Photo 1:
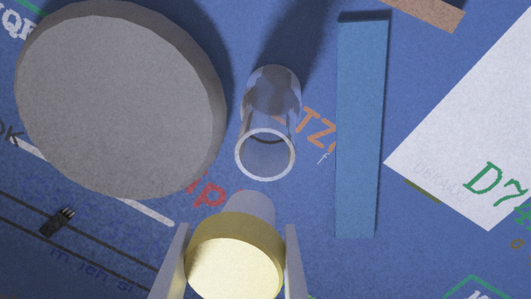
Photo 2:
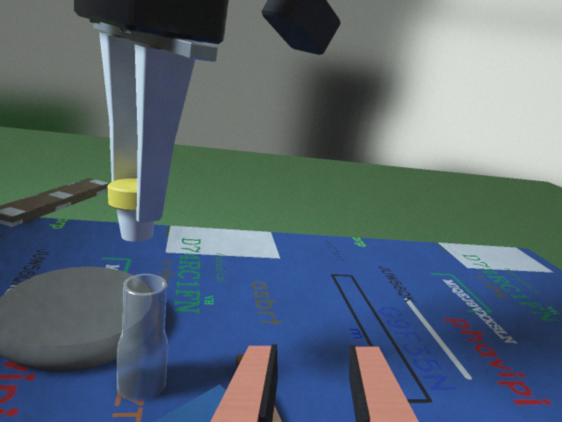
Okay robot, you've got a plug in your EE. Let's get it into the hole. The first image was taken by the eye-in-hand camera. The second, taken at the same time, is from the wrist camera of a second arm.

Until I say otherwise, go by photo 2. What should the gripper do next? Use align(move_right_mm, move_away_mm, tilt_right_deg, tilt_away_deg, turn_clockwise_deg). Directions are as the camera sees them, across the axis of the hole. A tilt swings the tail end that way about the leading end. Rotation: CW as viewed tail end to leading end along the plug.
align(5.3, -0.5, 3, -4, 0)
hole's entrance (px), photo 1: (264, 155)
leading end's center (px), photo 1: (250, 210)
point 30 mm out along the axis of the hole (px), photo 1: (259, 199)
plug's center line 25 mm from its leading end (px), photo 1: (235, 263)
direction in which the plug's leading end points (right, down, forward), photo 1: [0.15, -0.48, 0.87]
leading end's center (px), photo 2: (137, 236)
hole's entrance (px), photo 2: (145, 283)
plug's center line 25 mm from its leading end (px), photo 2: (136, 192)
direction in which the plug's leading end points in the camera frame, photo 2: [-0.07, 0.96, 0.29]
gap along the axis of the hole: 30.1 mm
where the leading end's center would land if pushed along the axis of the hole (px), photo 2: (136, 283)
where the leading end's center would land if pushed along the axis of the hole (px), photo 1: (257, 165)
